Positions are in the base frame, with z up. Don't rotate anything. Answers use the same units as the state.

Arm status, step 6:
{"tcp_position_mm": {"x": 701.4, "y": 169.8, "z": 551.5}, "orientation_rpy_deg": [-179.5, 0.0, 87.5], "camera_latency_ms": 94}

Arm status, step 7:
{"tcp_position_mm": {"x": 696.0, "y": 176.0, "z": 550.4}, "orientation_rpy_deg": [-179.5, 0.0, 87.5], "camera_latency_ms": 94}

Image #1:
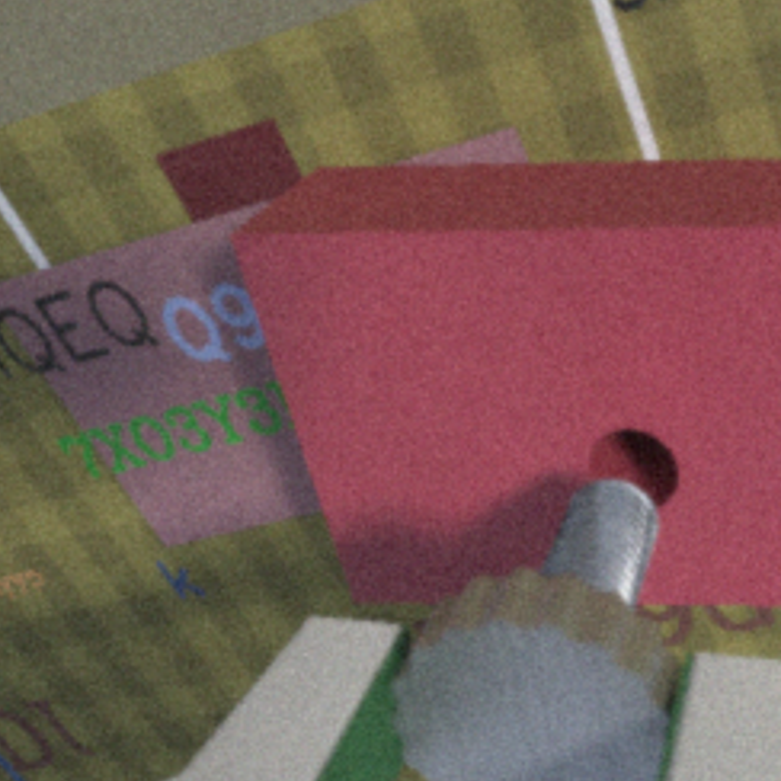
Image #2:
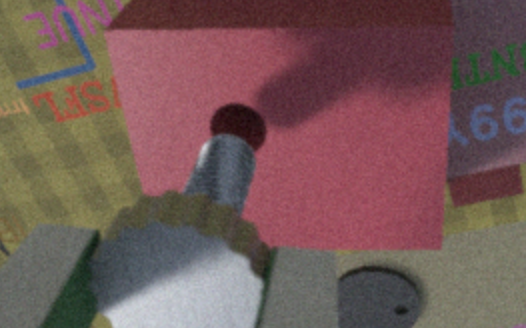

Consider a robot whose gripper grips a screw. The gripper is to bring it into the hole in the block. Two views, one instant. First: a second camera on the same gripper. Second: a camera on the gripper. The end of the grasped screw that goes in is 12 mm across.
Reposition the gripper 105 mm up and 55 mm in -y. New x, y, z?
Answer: {"x": 696.0, "y": 121.0, "z": 655.4}
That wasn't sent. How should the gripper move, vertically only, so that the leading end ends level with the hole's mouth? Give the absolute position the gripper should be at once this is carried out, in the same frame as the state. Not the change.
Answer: {"x": 696.0, "y": 176.0, "z": 537.6}
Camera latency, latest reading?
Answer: 94 ms
